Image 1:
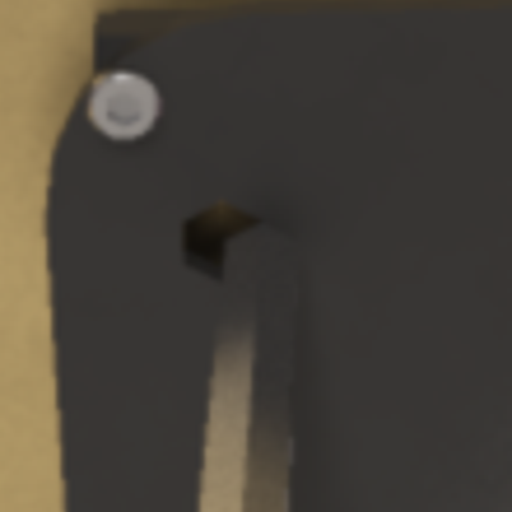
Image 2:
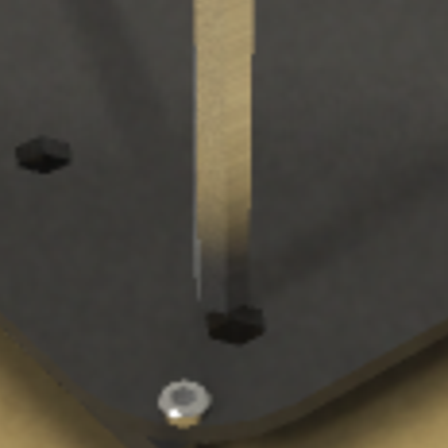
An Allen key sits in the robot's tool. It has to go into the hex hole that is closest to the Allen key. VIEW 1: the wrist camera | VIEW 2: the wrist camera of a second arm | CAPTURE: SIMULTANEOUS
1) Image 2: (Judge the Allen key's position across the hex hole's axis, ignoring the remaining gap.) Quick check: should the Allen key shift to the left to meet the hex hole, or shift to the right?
It should shift to the right.
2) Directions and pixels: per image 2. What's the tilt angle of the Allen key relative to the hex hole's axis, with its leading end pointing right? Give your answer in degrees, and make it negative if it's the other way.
-2
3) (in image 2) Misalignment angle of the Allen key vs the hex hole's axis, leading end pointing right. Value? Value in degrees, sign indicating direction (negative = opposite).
-2
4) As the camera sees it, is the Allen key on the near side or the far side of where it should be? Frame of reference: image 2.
the far side
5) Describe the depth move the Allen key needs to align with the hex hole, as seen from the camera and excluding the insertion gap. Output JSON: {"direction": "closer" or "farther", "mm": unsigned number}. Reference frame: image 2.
{"direction": "closer", "mm": 2.3}
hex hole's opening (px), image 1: (223, 242)
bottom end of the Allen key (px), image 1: (262, 257)
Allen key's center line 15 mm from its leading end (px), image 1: (253, 381)
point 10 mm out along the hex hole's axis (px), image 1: (219, 318)
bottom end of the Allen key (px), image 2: (222, 296)
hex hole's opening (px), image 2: (235, 323)
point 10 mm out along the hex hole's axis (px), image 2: (232, 239)
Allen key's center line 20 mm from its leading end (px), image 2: (222, 121)
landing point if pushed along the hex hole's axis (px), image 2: (222, 307)
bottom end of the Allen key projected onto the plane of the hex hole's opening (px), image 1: (262, 248)
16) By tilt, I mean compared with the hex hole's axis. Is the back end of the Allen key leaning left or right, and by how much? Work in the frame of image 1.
Left, 2°
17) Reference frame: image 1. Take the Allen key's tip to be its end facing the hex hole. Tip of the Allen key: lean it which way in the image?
Left
